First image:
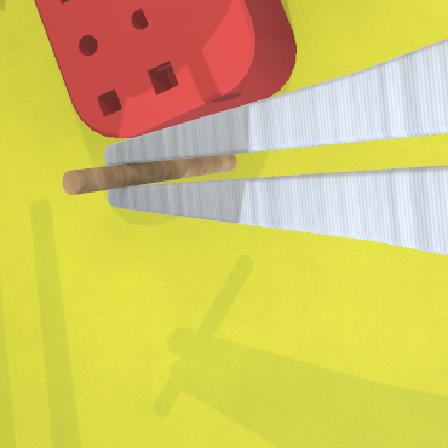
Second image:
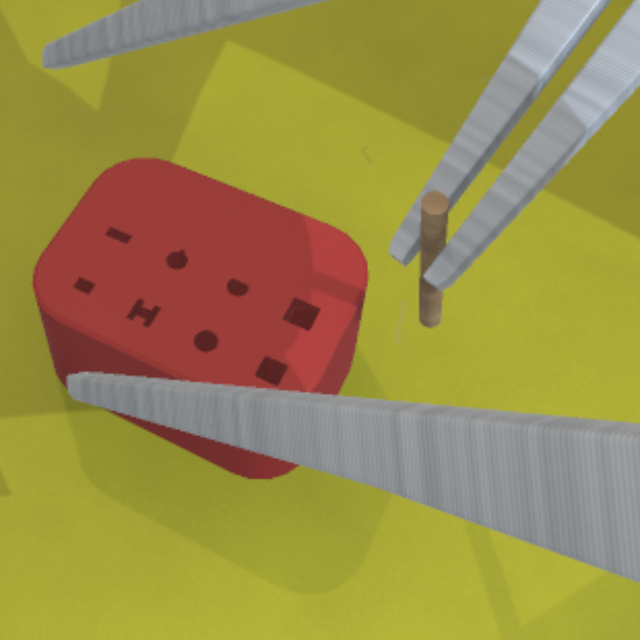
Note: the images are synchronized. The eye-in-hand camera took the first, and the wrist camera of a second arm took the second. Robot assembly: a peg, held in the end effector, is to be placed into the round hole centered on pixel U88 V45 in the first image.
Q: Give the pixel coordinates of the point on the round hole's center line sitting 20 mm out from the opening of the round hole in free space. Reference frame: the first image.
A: [41, 38]

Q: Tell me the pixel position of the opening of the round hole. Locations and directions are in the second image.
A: [206, 341]

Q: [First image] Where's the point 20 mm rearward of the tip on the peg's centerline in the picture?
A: [172, 169]

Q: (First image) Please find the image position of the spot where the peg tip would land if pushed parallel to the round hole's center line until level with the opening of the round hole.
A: [234, 160]

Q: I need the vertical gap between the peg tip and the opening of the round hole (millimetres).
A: 3.5

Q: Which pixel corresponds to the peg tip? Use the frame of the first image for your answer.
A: [228, 161]

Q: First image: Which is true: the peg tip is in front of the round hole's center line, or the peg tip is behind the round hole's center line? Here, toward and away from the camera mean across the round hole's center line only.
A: In front

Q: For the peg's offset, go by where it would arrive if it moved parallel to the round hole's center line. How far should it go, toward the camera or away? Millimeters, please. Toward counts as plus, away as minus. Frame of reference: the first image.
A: -35.5 mm

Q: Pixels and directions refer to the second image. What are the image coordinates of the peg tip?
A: [429, 317]

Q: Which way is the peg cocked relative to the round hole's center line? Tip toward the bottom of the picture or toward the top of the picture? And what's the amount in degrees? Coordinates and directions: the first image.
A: 2° up

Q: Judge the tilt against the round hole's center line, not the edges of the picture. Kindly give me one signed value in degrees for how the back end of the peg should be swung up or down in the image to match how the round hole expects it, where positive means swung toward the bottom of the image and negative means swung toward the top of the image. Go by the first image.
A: -2°

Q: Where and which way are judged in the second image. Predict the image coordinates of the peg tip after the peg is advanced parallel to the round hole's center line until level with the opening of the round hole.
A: [427, 327]

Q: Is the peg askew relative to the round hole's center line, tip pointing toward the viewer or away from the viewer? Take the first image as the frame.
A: Toward

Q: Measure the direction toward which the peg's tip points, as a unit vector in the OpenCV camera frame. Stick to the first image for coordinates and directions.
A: [0.57, -0.05, 0.82]

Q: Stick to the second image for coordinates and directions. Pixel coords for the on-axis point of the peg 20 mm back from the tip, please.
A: [431, 276]

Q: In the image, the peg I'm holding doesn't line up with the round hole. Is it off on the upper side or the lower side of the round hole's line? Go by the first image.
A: lower

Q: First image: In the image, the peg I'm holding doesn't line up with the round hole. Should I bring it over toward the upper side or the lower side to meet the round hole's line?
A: upper

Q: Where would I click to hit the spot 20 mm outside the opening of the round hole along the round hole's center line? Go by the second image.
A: [204, 285]

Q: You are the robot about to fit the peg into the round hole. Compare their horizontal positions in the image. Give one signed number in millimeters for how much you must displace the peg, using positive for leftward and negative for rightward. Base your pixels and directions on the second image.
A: +41.5 mm
